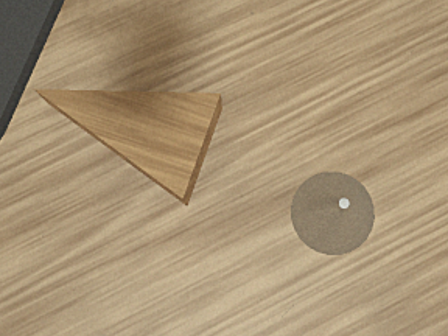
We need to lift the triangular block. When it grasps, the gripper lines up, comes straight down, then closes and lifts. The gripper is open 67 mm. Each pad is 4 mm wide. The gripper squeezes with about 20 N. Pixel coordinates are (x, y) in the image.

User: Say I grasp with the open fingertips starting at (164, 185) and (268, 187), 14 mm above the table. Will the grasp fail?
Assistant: Yes
